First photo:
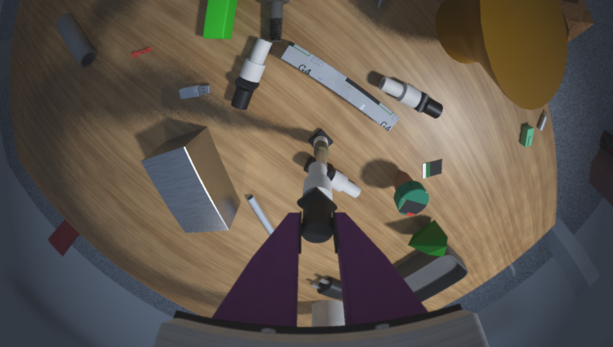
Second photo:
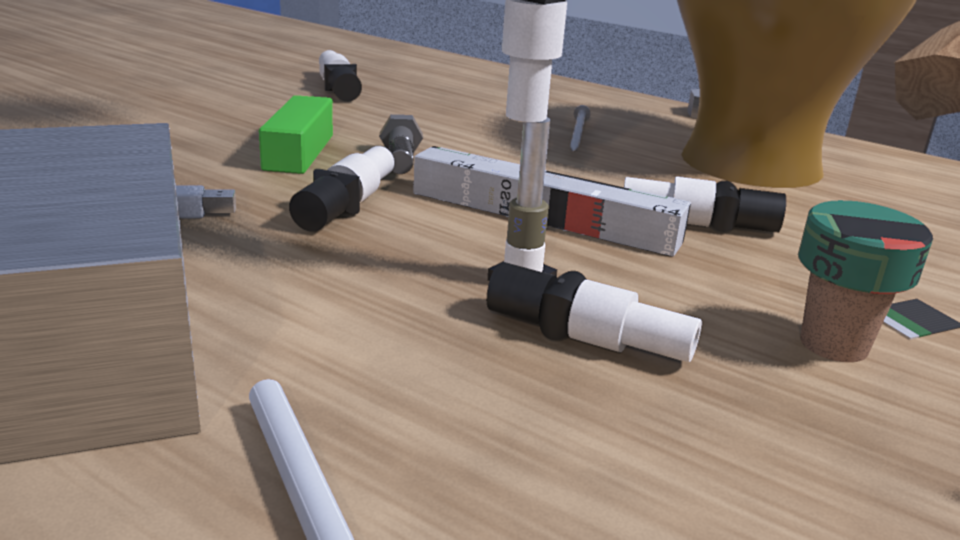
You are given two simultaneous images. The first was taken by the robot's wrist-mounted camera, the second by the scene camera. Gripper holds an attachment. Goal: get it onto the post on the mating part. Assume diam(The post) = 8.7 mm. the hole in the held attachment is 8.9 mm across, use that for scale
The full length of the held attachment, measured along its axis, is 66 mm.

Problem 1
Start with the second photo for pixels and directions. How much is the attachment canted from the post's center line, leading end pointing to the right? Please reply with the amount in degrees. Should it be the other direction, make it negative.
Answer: 0
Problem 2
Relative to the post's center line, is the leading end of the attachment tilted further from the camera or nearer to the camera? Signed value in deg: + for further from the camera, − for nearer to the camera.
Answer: 0
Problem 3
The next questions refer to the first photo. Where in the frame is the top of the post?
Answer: (321, 170)
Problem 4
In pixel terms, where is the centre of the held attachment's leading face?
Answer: (317, 169)
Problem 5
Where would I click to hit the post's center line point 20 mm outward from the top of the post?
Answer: (322, 185)
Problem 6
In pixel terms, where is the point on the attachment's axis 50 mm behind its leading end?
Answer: (317, 213)
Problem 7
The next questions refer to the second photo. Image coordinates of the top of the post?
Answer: (537, 118)
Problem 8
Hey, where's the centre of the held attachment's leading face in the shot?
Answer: (526, 116)
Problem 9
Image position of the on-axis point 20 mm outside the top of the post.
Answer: (542, 57)
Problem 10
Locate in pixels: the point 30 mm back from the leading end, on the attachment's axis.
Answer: (534, 23)
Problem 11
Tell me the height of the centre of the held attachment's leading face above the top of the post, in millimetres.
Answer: 0 mm
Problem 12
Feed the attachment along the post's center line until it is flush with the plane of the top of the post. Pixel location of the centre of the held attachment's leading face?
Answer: (525, 117)
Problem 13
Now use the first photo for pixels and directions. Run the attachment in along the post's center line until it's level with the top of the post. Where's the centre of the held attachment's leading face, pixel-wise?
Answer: (317, 168)
